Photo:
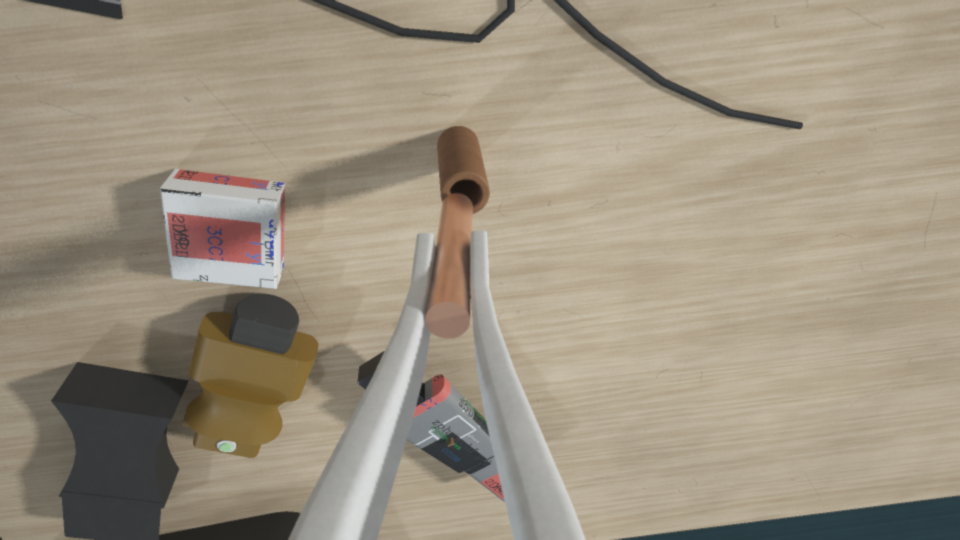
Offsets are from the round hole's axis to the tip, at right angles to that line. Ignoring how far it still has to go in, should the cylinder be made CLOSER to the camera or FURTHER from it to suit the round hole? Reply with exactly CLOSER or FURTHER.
CLOSER
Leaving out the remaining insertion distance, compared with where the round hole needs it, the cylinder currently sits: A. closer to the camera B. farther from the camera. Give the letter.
B
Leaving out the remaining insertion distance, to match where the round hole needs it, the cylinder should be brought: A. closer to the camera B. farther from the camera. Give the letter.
A
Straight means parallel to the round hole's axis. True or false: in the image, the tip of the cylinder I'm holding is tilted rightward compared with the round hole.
True
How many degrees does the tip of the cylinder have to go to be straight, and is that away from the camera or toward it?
6°, toward the camera
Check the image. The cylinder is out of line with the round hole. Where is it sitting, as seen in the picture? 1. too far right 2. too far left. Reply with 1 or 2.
2
